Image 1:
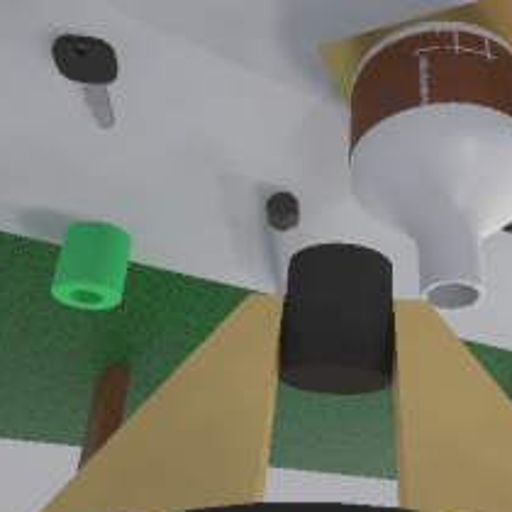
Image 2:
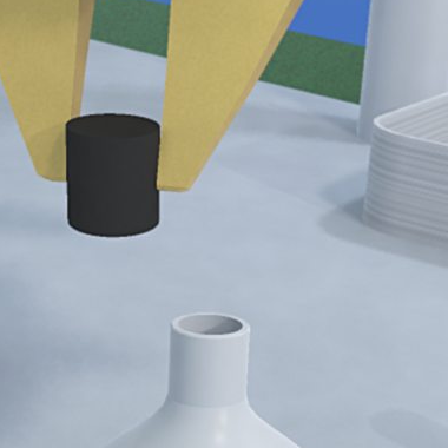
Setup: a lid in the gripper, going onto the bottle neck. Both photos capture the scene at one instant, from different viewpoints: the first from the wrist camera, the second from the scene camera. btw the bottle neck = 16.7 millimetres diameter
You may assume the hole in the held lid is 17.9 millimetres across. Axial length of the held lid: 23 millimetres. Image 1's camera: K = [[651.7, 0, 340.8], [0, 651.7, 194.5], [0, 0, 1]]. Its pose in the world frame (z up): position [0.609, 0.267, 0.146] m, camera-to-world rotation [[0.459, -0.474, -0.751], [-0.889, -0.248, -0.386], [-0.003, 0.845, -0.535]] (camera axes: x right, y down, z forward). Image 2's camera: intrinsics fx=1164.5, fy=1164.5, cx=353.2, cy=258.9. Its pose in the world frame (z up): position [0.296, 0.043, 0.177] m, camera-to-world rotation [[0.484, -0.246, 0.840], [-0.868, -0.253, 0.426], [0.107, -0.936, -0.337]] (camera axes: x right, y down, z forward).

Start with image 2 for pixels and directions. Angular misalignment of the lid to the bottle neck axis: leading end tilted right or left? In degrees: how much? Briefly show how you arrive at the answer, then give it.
Leading end at (113, 221)
20 mm back along its center line: (113, 140)
If it were straight, that would be at (115, 137)
The difference has a component of 2.3 px left
At about 4.43 px/mm, that's 2.3 / 4.43 = 0.5 mm
Its tail end leans asin(0.5 / 20) = 1° that way, so its leading end points right
So: Right, 1°
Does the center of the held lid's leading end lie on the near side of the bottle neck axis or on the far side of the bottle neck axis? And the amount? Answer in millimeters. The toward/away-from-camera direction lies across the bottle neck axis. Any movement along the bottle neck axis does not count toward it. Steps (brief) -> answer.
Image 2: leading end at (113, 221), bottle neck at (210, 324)
Image 1: leading end at (340, 265), bottle neck at (452, 296)
Let g be the gap along the axis, d the offset away from image 2's camera, and s the offset to the right in image 2
s ≈ -21.9 mm
In image 2 it looks 23.2 mm out along the axis: 0.95 g + 0.31 d + 0.01 s = 23.2
In image 1 it looks -7.4 mm out along the axis: 0.88 g - 0.48 d = -7.4
Solving: g = 12.3 mm, d = 37.9 mm
So: Far side, 37.9 mm
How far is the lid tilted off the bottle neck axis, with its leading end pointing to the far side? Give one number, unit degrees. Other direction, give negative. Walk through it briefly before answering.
If it were straight, the lid would be seen about 77° from end-on
It's seen about 70° from end-on
Its tail end leans 77 - 70 = 7° to the near side, so its leading end points to the far side
So: 7
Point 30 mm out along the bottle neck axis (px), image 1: (460, 413)
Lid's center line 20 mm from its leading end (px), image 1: (336, 362)
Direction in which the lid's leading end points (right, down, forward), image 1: [0.04, -0.86, 0.51]
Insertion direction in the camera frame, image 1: [0.04, -0.79, 0.61]
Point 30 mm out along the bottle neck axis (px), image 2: (216, 184)
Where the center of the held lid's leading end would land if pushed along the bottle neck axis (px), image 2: (112, 271)
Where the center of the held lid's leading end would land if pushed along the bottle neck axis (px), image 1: (342, 216)
